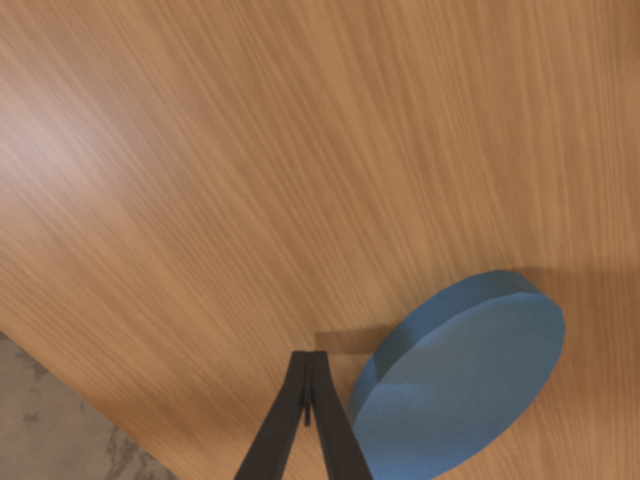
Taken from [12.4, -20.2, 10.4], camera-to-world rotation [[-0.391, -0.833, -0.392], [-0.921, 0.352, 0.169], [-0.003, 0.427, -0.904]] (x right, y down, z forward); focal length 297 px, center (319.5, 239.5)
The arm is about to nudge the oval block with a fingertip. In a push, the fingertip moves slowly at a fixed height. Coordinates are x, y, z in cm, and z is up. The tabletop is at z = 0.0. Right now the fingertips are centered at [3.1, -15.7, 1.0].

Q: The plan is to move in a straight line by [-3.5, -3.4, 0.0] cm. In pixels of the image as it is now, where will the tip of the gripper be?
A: [408, 391]

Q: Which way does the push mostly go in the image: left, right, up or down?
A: right

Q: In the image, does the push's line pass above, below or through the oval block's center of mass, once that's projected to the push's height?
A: Through it

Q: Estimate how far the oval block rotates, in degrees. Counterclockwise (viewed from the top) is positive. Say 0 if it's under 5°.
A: 0

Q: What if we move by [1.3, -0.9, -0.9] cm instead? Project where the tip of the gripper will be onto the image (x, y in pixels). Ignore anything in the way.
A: [317, 320]

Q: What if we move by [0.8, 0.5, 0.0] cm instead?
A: [291, 352]
